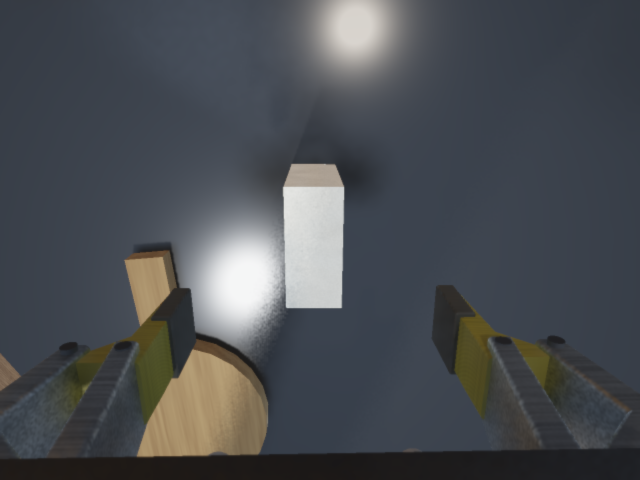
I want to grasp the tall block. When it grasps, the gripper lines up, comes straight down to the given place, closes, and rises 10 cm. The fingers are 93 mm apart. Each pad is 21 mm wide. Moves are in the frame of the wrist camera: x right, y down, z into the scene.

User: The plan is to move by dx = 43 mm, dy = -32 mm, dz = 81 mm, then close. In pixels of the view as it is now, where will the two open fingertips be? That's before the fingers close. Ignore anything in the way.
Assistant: (309, 235) and (469, 234)

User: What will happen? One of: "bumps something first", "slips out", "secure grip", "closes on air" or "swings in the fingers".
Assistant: bumps something first

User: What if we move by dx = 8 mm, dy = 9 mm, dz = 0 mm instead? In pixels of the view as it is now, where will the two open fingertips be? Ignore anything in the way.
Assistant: (214, 338) and (453, 335)

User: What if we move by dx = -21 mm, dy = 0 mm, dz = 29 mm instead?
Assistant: (165, 304) and (369, 301)
